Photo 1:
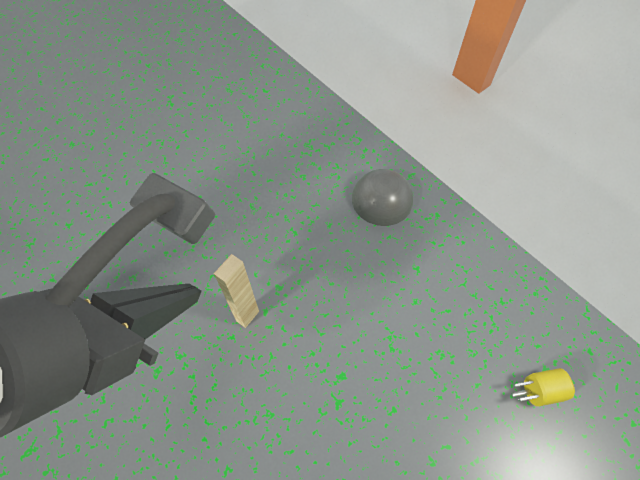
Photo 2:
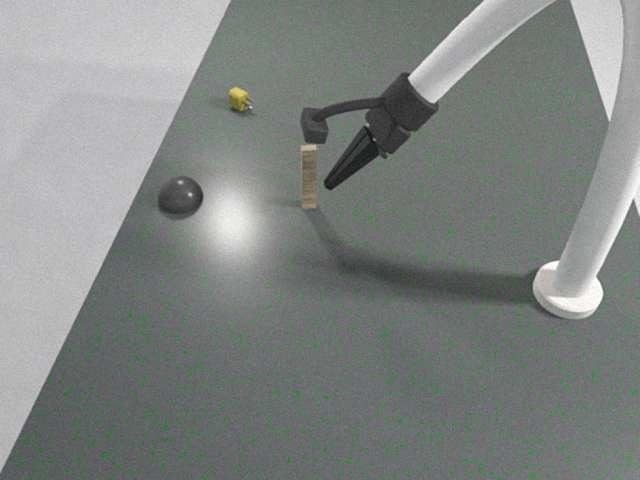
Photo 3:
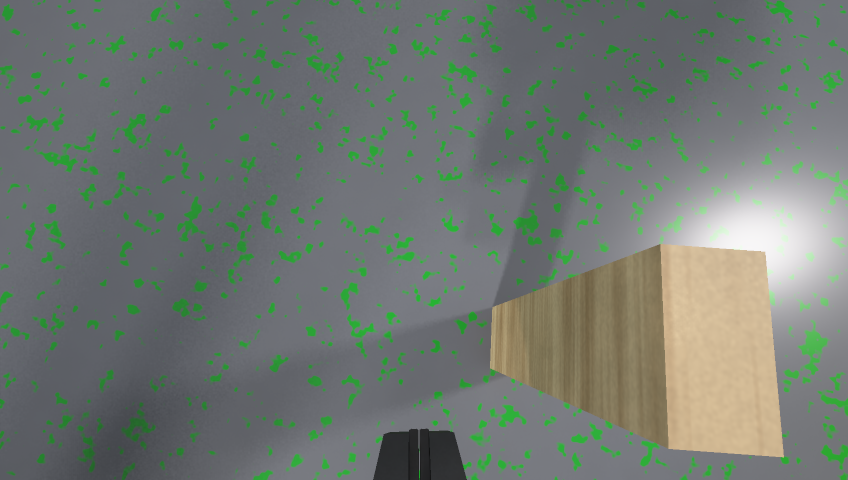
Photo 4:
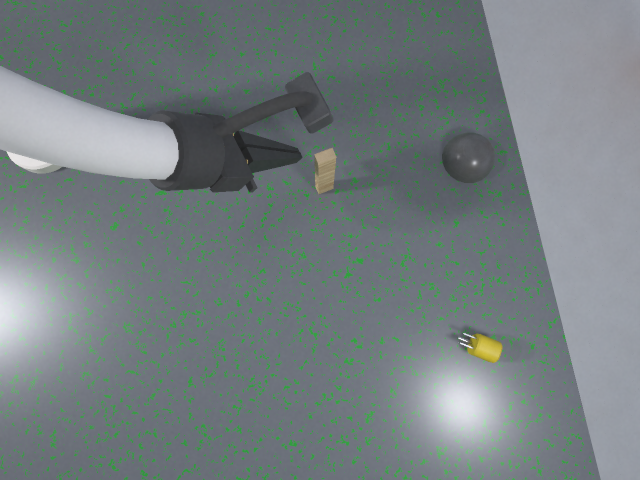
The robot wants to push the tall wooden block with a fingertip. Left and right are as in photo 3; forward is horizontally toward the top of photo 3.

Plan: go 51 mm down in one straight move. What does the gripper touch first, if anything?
Nothing
